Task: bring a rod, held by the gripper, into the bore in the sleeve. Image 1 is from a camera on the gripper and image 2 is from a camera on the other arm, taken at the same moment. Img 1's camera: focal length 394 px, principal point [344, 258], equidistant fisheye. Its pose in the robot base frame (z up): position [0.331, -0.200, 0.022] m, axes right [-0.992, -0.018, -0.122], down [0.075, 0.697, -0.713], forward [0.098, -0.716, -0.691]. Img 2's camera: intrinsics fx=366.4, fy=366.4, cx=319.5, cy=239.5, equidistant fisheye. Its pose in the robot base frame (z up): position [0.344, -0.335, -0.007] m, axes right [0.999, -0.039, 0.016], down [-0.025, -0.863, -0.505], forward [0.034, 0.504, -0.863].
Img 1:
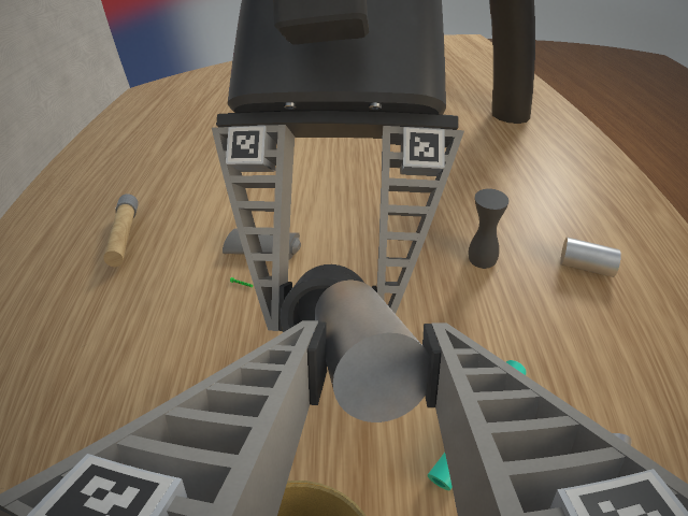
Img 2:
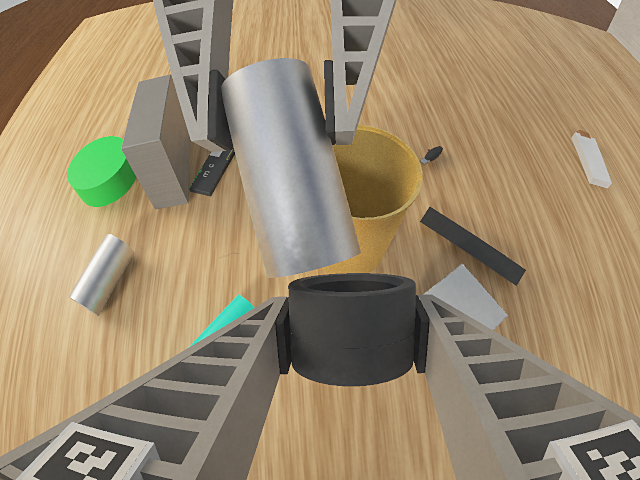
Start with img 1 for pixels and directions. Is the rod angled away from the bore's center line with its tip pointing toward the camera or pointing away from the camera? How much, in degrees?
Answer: 4.1° away
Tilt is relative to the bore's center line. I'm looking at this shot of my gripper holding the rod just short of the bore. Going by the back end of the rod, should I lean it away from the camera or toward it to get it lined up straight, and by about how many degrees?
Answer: Away from the camera, 4.1°
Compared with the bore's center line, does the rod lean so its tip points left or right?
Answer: left
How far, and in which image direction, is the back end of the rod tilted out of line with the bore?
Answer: 12.9° to the right
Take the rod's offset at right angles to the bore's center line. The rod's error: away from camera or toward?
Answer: Toward the camera.
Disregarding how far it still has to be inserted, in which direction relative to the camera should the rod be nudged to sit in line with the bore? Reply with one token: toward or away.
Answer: away
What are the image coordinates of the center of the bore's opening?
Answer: [324, 321]
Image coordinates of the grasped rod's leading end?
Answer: [349, 313]
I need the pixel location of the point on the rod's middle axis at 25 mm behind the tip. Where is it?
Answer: [362, 338]
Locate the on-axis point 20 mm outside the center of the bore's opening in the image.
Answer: [316, 340]
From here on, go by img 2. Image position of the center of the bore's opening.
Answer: [351, 281]
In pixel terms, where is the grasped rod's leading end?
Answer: [313, 264]
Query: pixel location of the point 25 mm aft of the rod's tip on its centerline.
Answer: [290, 174]
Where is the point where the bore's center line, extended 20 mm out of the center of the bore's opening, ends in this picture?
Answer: [350, 211]
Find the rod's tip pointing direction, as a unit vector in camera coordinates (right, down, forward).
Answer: [0.26, 0.97, 0.04]
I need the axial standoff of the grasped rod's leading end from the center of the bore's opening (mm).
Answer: 6.0
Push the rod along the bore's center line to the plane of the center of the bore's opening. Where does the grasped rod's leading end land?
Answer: [314, 286]
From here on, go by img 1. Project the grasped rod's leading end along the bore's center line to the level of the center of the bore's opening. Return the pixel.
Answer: [350, 308]
